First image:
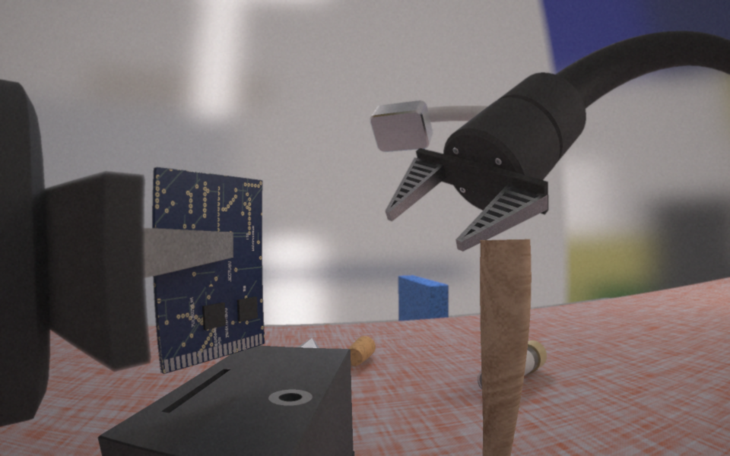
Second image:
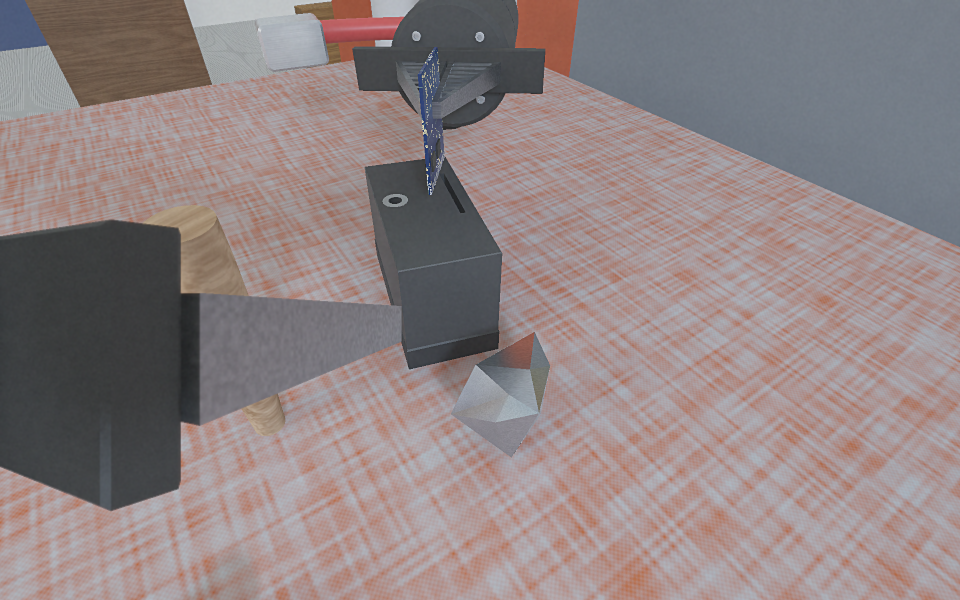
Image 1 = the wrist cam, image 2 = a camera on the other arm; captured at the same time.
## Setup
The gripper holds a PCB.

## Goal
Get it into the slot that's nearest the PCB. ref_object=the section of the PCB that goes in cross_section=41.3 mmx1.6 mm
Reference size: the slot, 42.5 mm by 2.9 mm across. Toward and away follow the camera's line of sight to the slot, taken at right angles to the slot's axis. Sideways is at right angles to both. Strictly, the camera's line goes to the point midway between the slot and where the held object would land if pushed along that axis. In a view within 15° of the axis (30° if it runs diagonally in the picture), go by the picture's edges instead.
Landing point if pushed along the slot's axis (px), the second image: (438,194)
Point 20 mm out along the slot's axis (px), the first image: (194,326)
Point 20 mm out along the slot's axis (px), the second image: (450,156)
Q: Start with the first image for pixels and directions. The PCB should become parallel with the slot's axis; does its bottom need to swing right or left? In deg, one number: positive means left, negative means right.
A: 0
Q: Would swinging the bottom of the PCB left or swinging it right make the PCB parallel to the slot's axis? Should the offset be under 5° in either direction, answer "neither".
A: neither
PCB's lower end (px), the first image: (217,357)
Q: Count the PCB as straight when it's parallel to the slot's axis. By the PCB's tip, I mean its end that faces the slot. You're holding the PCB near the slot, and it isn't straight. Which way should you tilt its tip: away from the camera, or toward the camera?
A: toward
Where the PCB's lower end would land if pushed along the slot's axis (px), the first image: (220,390)
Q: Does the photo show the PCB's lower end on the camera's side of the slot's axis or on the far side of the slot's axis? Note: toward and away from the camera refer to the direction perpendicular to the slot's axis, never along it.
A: Camera's side
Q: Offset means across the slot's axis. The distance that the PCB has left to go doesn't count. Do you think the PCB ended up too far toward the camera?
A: Yes
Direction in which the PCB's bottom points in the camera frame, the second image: [0.01, 0.76, 0.65]
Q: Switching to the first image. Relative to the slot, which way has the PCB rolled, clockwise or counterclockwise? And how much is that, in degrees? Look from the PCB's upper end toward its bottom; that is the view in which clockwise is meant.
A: Clockwise, 23°
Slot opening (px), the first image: (200,388)
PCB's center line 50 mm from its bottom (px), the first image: (213,191)
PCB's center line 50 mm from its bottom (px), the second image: (429,71)
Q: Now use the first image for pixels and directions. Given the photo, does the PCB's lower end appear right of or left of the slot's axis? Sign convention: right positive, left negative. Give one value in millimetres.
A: 6
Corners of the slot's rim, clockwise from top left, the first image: (160,411), (223,368), (230,369), (169,413)
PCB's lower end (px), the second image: (437,175)
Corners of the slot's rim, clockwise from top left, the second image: (439,173), (444,173), (465,212), (460,213)
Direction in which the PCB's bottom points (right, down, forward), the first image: [0.00, 1.00, 0.00]
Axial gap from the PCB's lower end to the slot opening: 11 mm
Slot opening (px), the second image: (451,192)
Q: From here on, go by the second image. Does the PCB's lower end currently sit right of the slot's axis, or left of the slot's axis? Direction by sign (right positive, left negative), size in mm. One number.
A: -7
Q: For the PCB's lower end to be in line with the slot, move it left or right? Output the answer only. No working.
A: Right
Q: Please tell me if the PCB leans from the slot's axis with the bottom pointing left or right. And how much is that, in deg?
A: Right, 2°
